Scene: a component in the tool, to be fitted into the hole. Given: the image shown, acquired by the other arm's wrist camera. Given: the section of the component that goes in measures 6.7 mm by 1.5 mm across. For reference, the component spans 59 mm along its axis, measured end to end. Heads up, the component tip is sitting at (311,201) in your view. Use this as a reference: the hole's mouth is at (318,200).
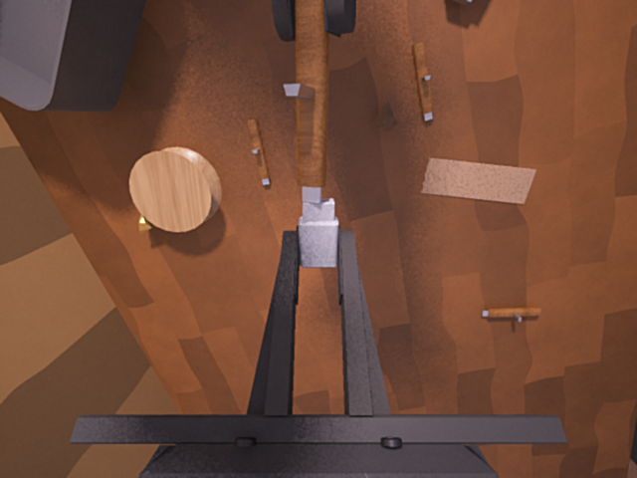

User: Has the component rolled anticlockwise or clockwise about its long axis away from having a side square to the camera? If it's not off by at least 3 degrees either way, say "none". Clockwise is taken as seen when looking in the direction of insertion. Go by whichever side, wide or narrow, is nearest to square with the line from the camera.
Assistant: clockwise
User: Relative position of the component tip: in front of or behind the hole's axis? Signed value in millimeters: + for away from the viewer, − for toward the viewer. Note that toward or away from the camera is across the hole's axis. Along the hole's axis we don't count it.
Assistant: -2.3
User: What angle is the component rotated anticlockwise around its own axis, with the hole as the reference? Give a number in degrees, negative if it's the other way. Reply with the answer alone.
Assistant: -22
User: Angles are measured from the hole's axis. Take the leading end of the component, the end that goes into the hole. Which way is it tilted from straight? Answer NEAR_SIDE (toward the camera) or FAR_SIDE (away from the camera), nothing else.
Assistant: NEAR_SIDE
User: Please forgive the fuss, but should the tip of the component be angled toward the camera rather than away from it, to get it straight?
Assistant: No
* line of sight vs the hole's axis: 74 degrees
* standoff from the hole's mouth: 0.2 mm
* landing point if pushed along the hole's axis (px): (311,202)
